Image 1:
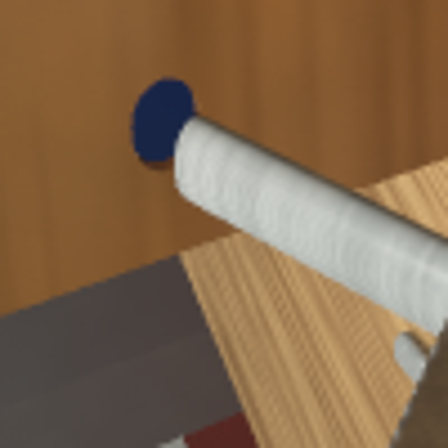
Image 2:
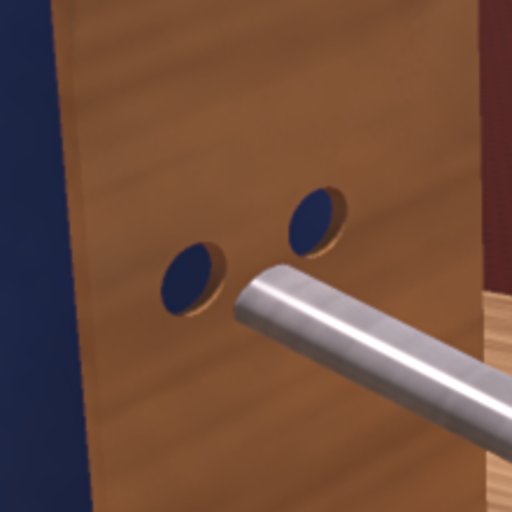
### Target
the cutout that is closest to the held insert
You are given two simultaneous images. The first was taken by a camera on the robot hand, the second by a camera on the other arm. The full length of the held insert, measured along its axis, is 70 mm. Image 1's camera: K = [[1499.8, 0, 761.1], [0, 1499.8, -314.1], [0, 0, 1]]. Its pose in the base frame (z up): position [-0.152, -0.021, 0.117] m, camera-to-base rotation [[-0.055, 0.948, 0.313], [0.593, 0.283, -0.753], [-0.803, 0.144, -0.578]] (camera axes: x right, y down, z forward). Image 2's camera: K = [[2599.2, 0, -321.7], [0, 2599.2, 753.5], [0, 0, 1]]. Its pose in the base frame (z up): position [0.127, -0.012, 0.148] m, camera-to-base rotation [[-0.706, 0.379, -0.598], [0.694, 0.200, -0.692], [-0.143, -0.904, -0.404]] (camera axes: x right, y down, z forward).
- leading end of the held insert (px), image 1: [195, 157]
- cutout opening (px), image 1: [165, 125]
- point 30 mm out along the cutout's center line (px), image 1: [274, 311]
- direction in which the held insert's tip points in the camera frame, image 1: [-0.85, -0.19, 0.50]
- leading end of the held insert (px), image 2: [260, 292]
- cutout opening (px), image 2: [194, 279]
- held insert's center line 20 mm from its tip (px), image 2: [452, 390]
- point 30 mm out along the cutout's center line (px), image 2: [494, 305]
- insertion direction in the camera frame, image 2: [-0.69, -0.20, 0.69]
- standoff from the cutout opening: 7 mm
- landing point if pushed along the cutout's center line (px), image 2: [196, 286]
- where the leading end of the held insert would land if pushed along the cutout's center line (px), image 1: [173, 121]
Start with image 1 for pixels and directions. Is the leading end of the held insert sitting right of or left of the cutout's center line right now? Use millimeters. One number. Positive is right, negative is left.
1
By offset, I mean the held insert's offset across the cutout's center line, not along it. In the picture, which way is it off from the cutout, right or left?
right
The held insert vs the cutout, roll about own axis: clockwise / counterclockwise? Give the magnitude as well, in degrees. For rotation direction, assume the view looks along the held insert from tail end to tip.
counterclockwise, 2°
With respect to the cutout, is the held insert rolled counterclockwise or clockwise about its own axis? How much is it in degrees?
counterclockwise, 2°
